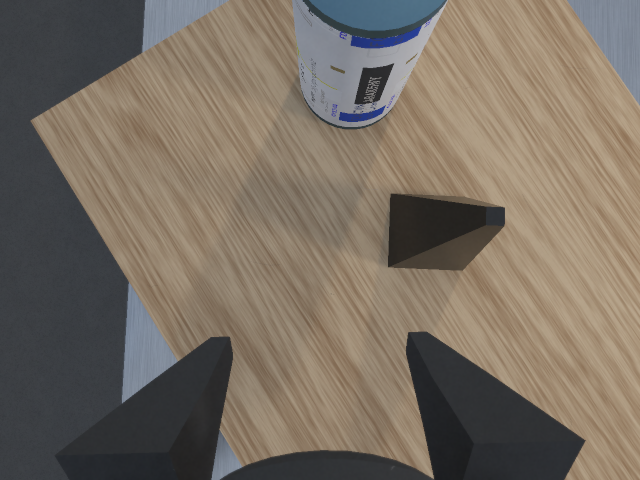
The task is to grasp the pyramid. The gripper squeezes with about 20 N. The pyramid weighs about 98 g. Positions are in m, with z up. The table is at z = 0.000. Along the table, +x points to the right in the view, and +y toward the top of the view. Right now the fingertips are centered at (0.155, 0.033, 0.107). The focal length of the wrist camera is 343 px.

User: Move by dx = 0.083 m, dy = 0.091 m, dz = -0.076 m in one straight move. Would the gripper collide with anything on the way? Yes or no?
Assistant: Yes

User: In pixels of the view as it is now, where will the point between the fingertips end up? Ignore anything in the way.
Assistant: (448, 168)

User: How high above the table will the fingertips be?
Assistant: 0.031 m
